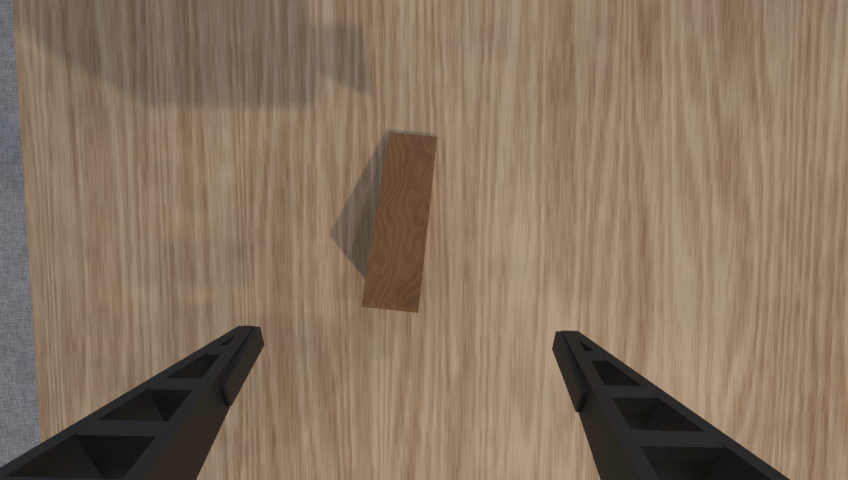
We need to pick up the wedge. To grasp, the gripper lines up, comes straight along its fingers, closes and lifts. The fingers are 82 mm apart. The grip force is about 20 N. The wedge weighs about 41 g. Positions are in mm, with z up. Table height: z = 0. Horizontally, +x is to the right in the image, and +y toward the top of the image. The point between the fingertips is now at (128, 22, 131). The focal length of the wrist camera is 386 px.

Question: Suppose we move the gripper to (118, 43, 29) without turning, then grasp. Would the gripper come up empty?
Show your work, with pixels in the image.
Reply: Open fingertips: (323, 241) and (474, 243)
Their height above the table: 29 mm
Way in: clear.
The fingers overlap it by 7 mm from their tips.
Width at the pads: 29 mm
Once gripped, the pads press on it about 5° from head-on.
Weight: about 41 g
Center of mass: (400, 239)
The pads can hold that.
Answer: No

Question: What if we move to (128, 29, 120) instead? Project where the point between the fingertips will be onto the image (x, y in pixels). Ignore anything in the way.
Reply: (409, 305)

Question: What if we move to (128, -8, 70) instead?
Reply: (415, 362)

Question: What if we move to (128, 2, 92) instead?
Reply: (413, 357)

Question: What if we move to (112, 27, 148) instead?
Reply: (335, 339)

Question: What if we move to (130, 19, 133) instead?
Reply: (411, 350)

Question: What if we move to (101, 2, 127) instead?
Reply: (316, 399)

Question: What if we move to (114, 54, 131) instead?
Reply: (354, 222)

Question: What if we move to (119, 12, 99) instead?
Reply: (385, 338)
